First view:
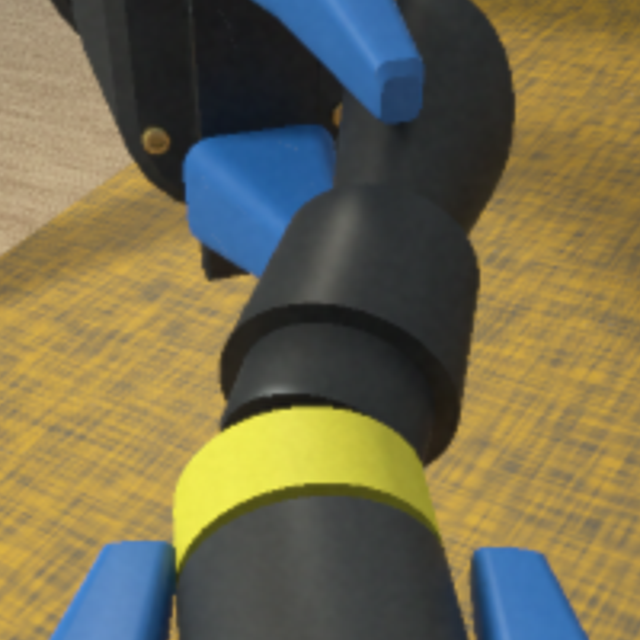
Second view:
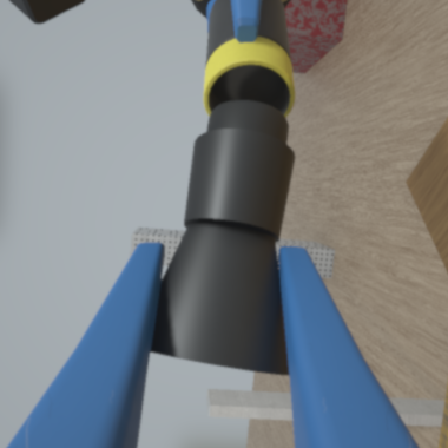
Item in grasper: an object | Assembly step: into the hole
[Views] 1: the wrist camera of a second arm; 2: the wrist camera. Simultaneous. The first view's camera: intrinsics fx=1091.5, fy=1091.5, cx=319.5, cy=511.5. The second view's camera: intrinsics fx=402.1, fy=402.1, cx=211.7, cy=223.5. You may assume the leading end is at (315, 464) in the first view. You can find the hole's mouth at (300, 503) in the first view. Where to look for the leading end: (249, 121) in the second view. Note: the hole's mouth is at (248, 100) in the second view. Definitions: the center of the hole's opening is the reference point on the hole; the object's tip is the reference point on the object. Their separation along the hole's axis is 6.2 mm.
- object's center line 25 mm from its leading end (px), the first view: (364, 314)
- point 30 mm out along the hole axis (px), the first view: (276, 337)
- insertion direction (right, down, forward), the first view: [0.11, 0.70, -0.70]
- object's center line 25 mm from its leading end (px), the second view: (235, 202)
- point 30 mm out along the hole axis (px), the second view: (250, 178)
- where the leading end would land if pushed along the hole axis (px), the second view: (248, 107)
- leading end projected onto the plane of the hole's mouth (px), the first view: (322, 503)
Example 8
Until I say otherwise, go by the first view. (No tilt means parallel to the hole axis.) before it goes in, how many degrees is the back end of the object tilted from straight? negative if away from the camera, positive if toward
+6°
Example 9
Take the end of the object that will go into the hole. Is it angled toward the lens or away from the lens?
Away from the lens
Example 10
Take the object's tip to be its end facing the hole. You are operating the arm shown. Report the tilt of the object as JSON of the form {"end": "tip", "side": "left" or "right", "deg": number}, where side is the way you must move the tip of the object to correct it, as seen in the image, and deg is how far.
{"end": "tip", "side": "right", "deg": 21}
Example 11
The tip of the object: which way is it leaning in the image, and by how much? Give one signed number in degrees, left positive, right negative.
21°
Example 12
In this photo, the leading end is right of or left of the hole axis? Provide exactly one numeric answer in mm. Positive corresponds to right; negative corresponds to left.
2
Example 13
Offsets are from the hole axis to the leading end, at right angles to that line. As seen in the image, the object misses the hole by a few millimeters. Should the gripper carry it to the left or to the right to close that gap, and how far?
To the left, 2 mm
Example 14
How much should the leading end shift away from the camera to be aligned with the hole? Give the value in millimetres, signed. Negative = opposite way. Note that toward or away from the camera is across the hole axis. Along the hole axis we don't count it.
0
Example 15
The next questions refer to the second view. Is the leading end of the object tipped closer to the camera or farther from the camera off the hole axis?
closer
